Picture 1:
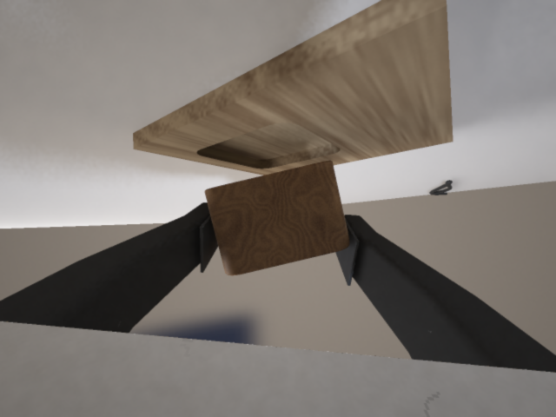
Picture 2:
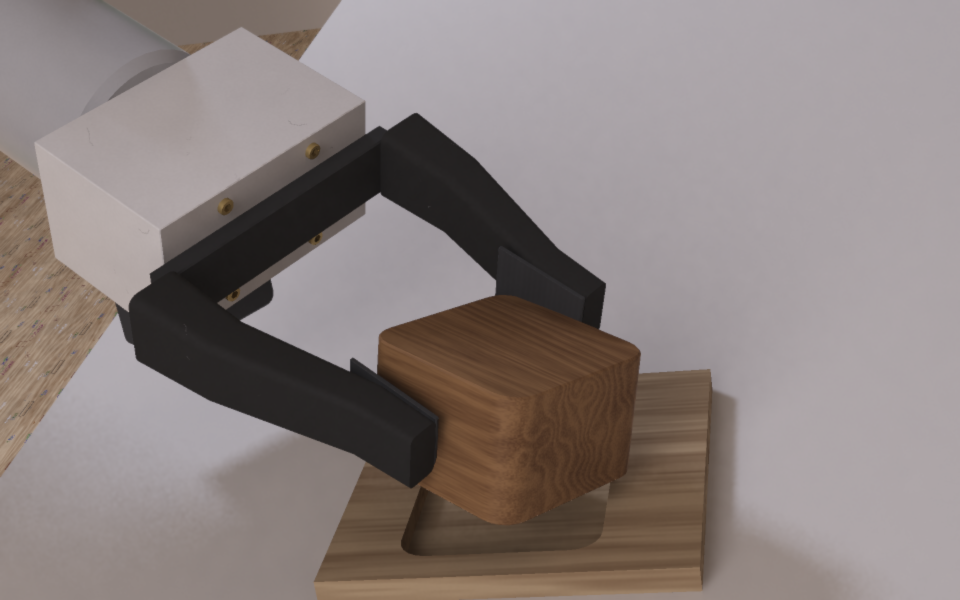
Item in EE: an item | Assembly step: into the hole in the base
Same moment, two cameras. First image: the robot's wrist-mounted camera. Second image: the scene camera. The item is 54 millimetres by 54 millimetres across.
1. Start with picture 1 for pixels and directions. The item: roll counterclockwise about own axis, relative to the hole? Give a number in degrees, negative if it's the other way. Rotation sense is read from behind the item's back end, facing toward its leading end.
-35

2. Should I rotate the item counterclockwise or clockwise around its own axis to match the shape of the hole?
Counterclockwise

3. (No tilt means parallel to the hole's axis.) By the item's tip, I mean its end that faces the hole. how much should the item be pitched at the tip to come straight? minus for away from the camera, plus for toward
-8°

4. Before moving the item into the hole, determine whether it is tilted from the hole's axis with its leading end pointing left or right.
Left

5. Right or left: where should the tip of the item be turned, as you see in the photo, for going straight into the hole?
right

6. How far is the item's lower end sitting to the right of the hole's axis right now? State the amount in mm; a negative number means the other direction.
-1.9

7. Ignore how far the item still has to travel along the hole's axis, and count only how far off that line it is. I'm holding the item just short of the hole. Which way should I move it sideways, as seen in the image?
Right.

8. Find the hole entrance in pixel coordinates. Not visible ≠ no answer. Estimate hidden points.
(271, 152)

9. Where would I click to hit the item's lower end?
(268, 177)

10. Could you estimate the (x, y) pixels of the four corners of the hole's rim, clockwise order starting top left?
(189, 153), (287, 118), (345, 151), (262, 170)

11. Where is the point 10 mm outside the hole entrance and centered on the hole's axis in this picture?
(272, 172)

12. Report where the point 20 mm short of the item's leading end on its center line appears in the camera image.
(278, 217)

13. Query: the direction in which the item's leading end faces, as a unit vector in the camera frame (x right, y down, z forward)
[-0.23, -0.97, -0.07]

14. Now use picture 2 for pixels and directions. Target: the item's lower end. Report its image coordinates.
(500, 462)

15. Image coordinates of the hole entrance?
(510, 498)

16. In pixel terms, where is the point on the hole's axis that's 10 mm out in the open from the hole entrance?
(505, 467)

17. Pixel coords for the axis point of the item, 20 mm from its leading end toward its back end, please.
(505, 396)

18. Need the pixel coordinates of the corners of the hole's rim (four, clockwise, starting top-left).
(432, 455), (616, 445), (599, 548), (395, 557)

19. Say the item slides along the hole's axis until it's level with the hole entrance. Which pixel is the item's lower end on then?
(506, 502)

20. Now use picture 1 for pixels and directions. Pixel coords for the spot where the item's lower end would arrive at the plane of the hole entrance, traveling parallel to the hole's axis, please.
(267, 152)

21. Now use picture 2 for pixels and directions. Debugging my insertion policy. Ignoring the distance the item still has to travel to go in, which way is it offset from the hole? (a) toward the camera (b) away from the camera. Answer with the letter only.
a

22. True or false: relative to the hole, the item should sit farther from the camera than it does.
True
